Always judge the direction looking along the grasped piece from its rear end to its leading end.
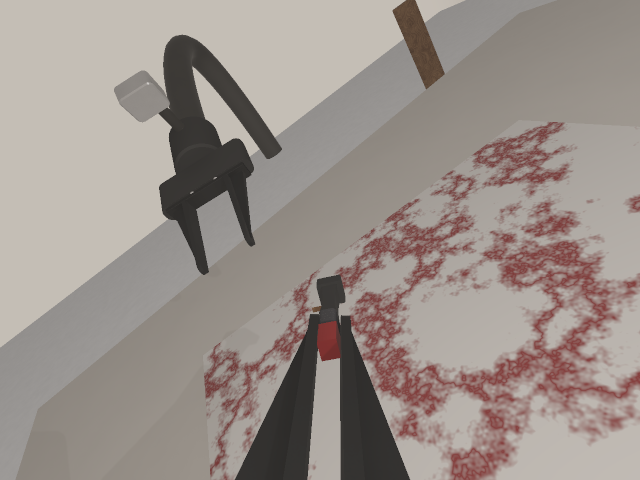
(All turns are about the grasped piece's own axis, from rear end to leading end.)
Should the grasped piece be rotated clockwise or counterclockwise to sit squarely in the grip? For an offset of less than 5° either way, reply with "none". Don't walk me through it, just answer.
Clockwise
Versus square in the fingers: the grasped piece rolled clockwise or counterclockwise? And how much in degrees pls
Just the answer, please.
15.1° counterclockwise
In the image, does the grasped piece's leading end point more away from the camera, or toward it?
Away
